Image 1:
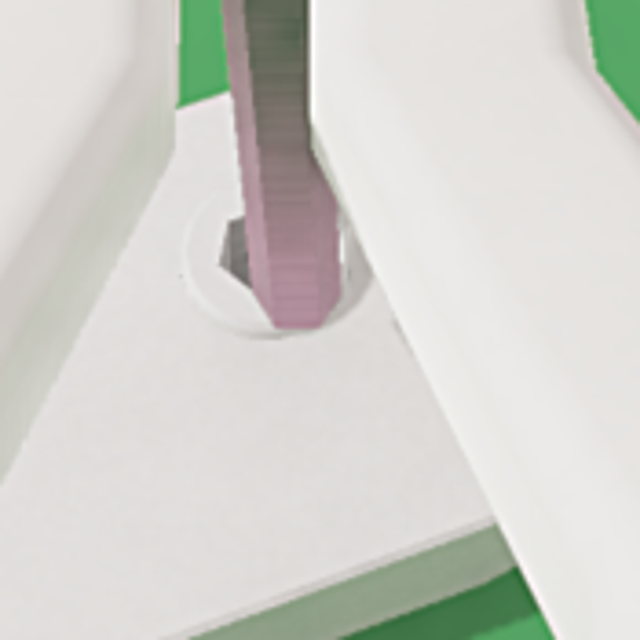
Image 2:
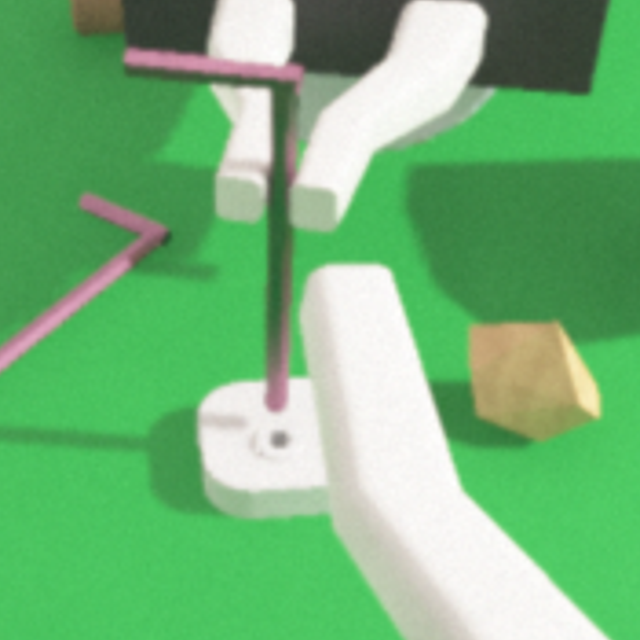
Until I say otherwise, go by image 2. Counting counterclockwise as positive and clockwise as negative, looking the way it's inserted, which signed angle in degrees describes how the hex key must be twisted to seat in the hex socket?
20.1°
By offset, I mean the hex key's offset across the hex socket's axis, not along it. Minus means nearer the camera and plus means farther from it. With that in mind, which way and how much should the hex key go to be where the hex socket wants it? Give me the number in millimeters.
-5.3 mm
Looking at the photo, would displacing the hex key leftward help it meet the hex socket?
No
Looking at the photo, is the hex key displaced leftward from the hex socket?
Yes
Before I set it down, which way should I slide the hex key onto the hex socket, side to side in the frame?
Right
